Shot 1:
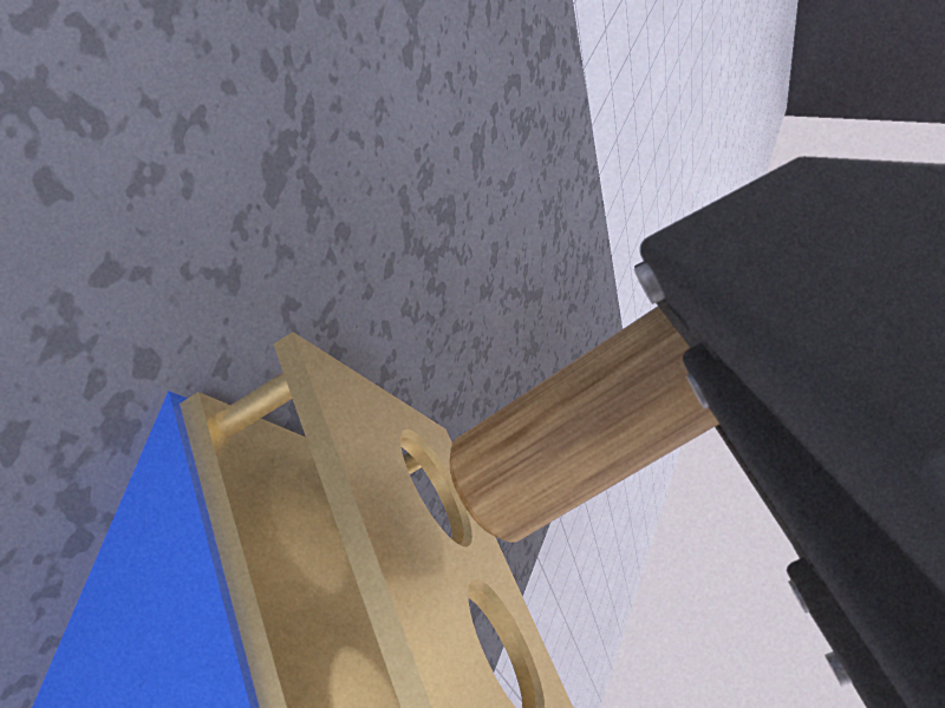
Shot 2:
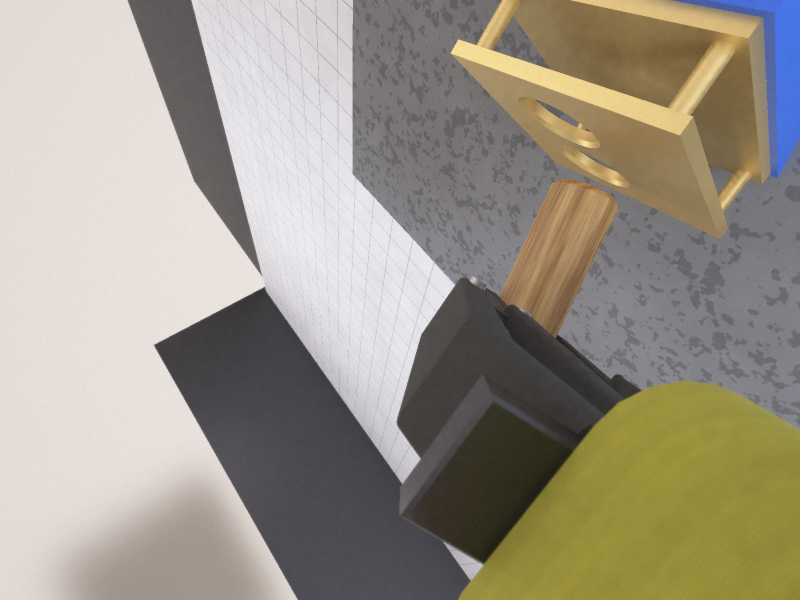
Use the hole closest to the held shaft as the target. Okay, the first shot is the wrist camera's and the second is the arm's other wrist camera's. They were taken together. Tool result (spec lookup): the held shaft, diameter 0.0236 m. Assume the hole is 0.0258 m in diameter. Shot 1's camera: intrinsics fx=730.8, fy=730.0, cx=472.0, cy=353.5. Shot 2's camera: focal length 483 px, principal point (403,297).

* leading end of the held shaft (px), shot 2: (586,191)
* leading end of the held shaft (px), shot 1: (480,492)
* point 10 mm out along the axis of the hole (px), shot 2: (577,191)
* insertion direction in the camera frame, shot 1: [-0.85, 0.51, 0.14]
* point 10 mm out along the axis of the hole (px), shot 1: (476,464)

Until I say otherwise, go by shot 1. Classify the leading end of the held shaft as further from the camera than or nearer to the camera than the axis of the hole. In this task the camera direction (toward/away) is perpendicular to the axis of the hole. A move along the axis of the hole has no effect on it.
nearer

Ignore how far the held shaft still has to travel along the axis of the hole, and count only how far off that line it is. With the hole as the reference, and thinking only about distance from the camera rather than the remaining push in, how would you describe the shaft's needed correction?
Further from the camera
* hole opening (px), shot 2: (593,166)
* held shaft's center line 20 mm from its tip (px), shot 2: (561,244)
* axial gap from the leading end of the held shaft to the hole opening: 10 mm
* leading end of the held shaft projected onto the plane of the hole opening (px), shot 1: (439,516)
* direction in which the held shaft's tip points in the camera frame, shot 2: [0.40, -0.91, -0.10]
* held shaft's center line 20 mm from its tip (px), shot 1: (562,442)
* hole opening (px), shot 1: (437,486)

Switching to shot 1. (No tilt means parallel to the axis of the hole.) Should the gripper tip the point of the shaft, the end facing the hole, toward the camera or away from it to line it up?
Toward the camera

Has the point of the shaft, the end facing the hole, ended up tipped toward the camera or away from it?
Away from it
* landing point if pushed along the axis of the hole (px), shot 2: (604,165)

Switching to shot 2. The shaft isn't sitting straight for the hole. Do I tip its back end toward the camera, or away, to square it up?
Away

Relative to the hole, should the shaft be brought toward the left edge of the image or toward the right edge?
It should be brought toward the left edge.

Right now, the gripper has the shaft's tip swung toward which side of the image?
Left
